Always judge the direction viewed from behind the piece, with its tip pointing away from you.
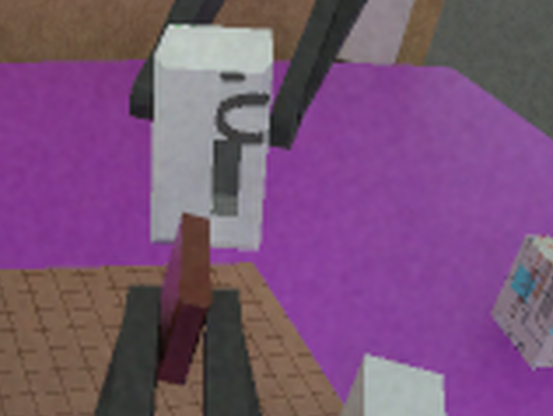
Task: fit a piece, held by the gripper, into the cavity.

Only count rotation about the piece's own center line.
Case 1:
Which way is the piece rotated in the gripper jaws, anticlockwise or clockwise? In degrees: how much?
12° clockwise

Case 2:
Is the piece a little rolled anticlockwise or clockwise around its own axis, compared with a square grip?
clockwise
